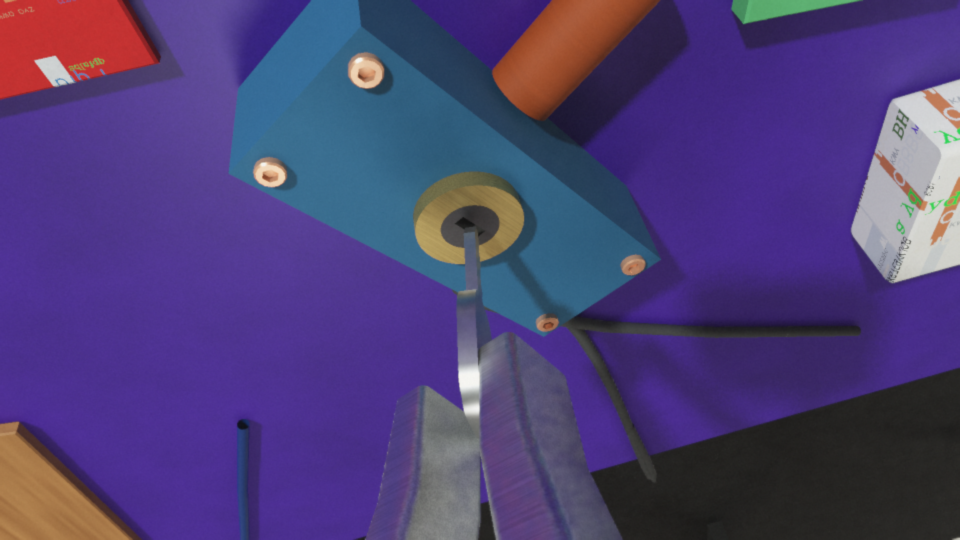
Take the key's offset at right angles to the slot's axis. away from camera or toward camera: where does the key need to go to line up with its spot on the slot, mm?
away from camera, 1.7 mm
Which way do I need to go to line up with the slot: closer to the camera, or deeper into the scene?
Deeper into the scene.
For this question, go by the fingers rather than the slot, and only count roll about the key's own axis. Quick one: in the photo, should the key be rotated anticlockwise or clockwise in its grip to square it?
It should be rotated anticlockwise in its grip.
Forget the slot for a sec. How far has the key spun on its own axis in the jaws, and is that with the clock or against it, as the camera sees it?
31 degrees with the clock
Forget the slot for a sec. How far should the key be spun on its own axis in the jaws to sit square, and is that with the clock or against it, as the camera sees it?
31 degrees against the clock
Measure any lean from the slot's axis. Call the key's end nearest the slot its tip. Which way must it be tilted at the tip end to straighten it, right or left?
left
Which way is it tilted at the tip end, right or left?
right
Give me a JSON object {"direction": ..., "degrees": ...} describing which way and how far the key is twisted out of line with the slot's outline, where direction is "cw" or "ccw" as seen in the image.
{"direction": "cw", "degrees": 34}
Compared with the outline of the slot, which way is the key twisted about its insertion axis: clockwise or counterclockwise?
It's twisted clockwise.
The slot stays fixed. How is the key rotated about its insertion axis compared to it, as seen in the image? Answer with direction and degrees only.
clockwise 34 degrees
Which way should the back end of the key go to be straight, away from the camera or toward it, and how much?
Toward the camera, 8 degrees.
